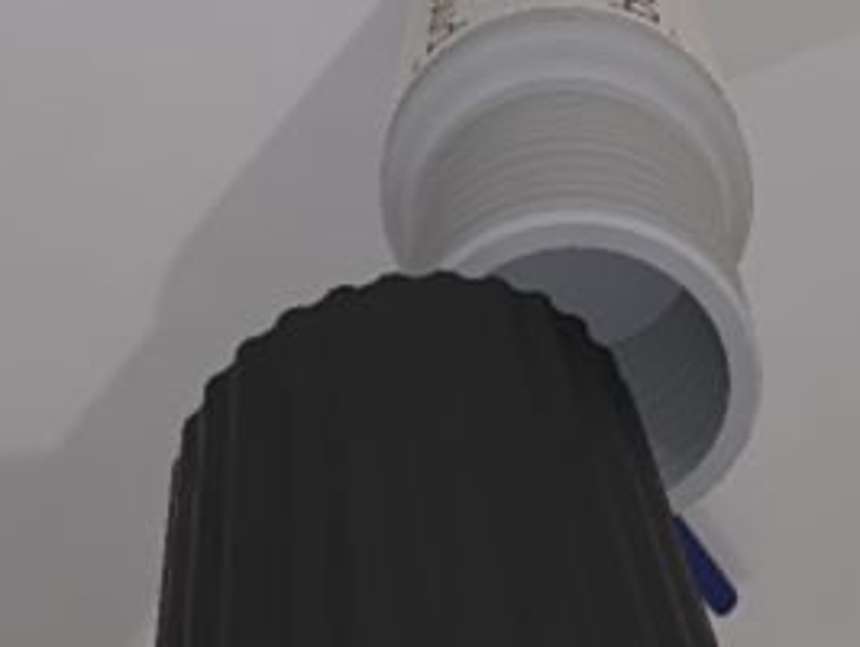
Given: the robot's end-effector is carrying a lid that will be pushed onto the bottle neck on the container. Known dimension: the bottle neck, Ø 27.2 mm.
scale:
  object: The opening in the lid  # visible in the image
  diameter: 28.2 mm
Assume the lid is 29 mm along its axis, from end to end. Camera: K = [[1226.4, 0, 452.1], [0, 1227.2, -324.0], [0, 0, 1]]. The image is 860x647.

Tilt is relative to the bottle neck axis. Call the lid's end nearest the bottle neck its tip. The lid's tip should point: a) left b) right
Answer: b
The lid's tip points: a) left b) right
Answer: a
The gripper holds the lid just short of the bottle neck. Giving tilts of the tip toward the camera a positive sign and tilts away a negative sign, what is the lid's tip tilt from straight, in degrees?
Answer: +5°
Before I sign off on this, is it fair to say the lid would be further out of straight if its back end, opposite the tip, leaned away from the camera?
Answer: Yes
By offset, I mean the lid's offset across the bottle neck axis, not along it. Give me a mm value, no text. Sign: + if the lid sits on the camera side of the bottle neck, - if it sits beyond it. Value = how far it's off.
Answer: -4.7
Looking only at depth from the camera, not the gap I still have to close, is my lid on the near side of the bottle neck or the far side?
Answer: It's on the far side.
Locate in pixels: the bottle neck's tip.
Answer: [578, 383]
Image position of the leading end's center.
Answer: [410, 469]
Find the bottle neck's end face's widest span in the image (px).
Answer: 353 px
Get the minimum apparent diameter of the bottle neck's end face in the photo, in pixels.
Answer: 311 px
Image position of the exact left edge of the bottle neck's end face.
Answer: [403, 375]
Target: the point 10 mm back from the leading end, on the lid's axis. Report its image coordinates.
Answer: [426, 603]
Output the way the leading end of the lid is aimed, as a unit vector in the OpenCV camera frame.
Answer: [-0.14, -0.24, 0.96]
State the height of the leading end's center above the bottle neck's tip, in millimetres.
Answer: 3.6 mm
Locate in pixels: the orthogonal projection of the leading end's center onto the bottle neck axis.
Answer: [581, 420]
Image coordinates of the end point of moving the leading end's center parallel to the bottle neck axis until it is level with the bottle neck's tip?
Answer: [414, 431]
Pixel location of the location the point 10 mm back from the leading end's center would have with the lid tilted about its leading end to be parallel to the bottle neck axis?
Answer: [397, 594]
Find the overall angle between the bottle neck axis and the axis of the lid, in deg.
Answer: 12 degrees
